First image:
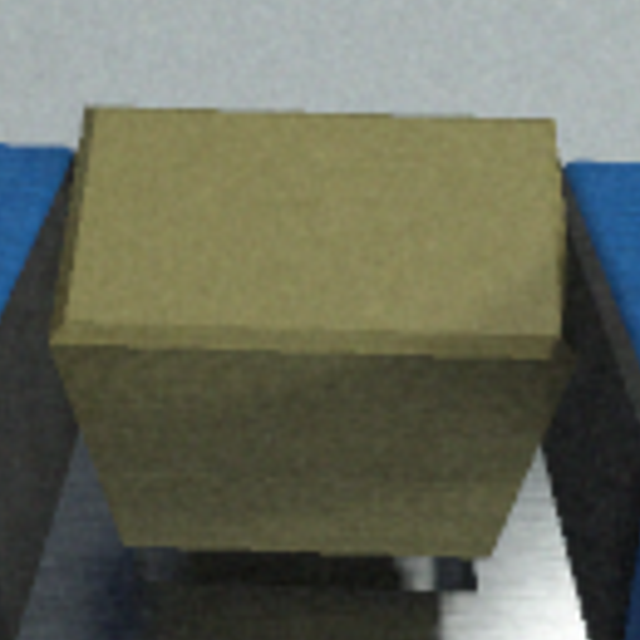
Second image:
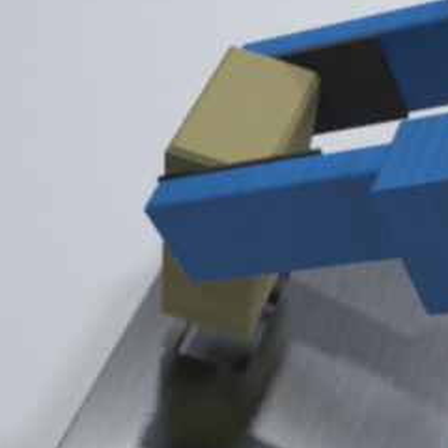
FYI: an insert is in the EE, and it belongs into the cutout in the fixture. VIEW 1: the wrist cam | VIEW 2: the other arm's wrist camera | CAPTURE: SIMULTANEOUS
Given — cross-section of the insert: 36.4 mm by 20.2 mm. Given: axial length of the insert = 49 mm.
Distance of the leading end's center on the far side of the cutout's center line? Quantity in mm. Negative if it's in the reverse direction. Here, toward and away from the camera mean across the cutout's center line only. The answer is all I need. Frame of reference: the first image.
0
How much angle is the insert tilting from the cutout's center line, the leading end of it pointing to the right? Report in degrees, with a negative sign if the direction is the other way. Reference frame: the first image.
1
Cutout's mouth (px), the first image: (307, 491)
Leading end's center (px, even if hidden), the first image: (308, 458)
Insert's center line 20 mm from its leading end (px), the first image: (311, 380)
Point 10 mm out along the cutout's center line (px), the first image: (309, 460)
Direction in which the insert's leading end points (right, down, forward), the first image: [0.00, 0.56, 0.83]
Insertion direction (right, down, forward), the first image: [-0.01, 0.56, 0.83]
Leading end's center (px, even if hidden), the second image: (232, 275)
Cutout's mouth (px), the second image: (229, 305)
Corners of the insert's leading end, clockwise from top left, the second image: (221, 217), (290, 239), (243, 339), (168, 314)
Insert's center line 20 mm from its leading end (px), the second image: (237, 214)
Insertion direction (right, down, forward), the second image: [-0.20, 0.58, 0.79]
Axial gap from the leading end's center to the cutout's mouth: 11 mm
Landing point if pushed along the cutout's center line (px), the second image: (229, 305)
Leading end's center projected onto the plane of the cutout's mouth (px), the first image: (306, 492)
